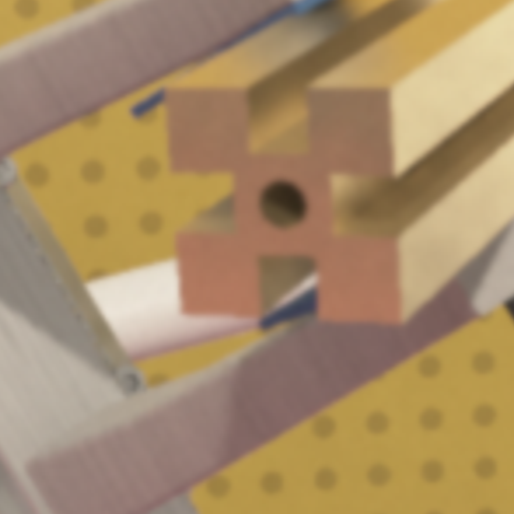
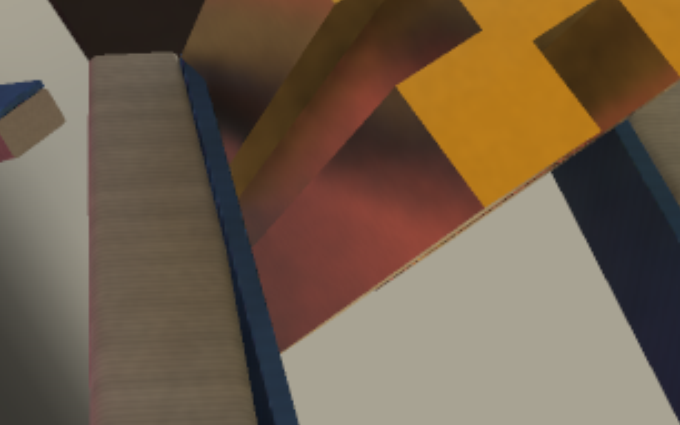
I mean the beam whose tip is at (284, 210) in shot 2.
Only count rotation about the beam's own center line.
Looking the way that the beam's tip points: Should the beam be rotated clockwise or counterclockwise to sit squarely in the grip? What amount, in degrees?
29.3° clockwise
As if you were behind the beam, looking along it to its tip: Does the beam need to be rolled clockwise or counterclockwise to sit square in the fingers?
clockwise
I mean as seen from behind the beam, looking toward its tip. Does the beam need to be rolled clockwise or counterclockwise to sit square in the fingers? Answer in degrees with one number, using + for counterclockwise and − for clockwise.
-29.3
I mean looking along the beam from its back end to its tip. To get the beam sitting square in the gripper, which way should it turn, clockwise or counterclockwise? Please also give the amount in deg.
29.3° clockwise
